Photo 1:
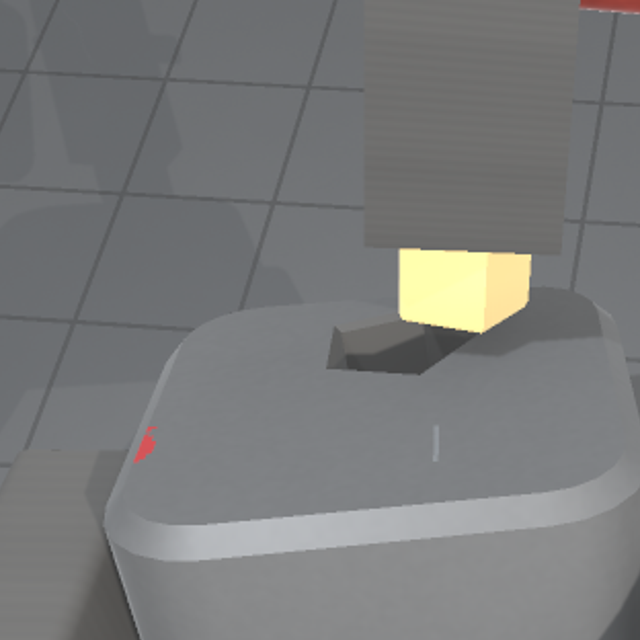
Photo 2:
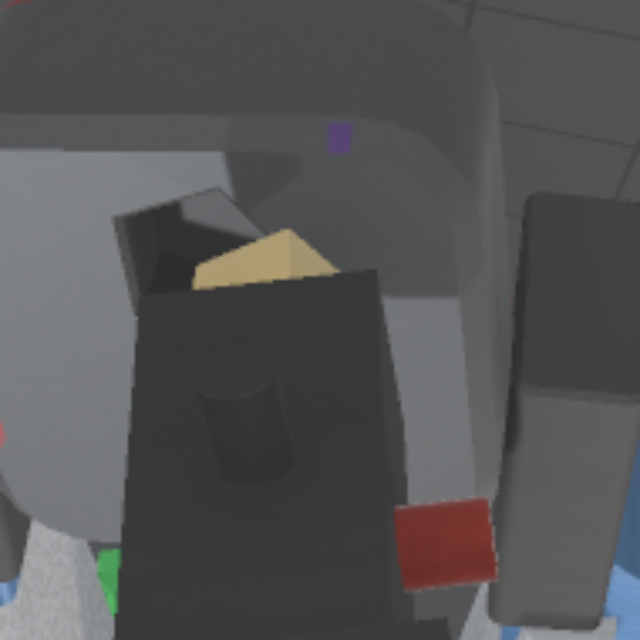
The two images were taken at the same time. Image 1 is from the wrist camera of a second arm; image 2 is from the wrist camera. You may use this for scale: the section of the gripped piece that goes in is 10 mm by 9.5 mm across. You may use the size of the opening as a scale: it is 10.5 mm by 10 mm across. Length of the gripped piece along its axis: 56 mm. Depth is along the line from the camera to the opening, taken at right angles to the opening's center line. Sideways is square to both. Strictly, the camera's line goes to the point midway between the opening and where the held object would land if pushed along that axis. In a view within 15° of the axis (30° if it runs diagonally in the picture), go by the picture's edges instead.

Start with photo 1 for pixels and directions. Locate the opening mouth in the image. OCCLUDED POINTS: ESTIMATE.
(396, 341)

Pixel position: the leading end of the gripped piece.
(457, 304)

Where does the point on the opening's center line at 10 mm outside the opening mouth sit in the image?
(377, 215)

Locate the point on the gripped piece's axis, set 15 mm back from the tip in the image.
(464, 104)

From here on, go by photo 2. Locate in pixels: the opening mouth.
(203, 268)

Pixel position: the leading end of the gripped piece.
(276, 298)

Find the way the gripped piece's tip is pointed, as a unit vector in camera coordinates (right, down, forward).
[-0.13, -0.71, 0.70]

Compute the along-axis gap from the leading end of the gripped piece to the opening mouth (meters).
0.0027

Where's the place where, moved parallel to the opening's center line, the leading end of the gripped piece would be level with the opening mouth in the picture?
(283, 272)

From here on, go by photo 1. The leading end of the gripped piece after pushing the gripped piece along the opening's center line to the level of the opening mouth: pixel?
(461, 337)

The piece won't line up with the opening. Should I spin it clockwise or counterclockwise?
Spin it 3° clockwise.

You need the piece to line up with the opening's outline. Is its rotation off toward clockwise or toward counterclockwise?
It's off toward counterclockwise.

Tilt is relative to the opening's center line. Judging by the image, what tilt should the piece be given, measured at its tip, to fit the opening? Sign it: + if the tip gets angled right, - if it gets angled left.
8°

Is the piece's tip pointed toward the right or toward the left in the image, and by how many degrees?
Toward the left, 8°

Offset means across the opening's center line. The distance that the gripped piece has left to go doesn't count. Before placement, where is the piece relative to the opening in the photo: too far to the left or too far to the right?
It's too far to the right.

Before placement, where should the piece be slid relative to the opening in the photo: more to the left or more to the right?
It should be slid more to the left.

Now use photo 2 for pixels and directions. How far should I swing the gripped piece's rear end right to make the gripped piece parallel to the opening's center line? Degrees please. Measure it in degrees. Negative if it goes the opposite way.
-8

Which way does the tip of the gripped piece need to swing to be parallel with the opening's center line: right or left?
Right
